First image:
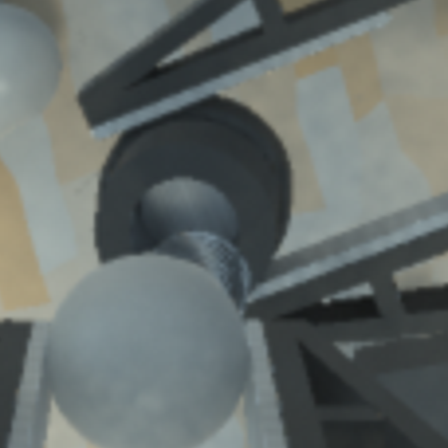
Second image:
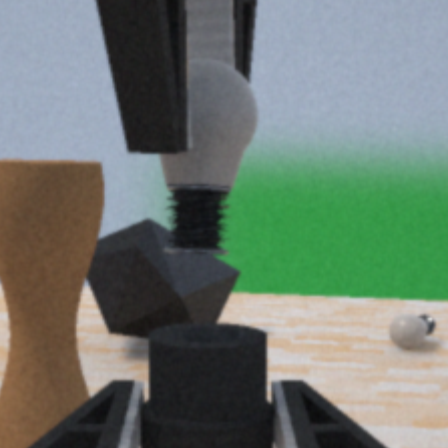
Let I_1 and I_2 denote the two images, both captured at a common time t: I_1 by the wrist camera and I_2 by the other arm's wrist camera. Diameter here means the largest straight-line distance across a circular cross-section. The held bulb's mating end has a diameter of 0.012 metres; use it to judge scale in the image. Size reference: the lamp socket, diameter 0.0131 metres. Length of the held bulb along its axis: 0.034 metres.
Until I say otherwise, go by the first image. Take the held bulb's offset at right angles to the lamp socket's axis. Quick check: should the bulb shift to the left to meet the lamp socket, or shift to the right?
It should shift to the left.

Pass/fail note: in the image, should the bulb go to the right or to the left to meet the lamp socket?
To the left

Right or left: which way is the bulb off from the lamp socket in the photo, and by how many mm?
Right, 3.1 mm

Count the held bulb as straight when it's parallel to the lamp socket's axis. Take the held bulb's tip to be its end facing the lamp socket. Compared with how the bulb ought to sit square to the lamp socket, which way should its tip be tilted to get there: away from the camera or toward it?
Away from the camera

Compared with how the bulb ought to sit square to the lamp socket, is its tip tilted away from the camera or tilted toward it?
Toward it

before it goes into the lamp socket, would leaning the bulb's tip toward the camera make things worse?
yes

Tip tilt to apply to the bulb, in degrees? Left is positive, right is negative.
+7°

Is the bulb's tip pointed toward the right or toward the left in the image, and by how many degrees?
Toward the right, 7°
